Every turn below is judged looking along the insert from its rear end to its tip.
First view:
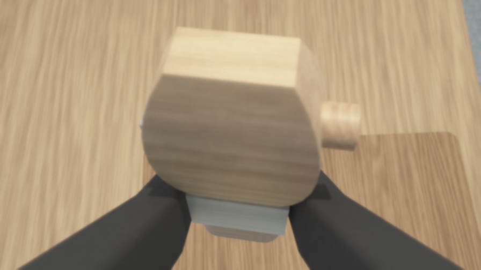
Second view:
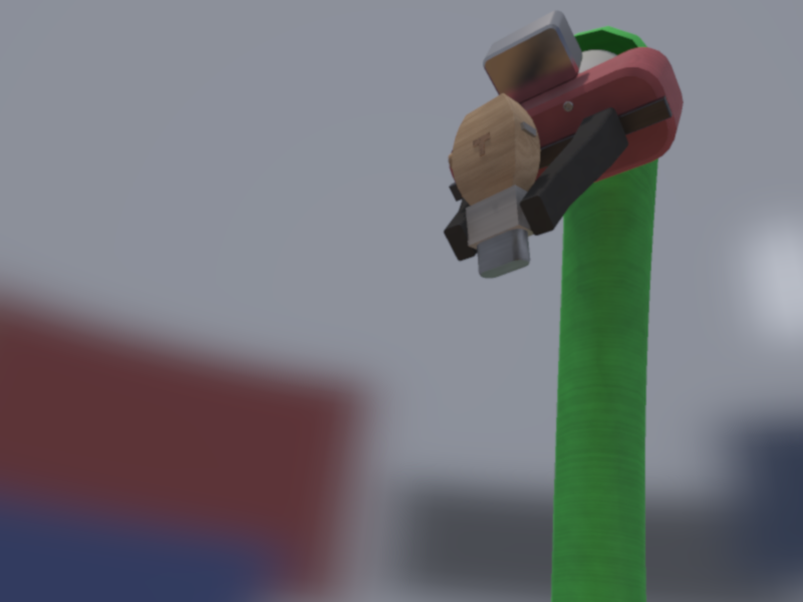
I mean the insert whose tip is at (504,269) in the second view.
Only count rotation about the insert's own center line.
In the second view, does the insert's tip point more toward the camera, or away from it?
toward
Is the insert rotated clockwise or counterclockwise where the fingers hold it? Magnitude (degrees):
9 degrees clockwise
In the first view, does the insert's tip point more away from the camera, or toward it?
away
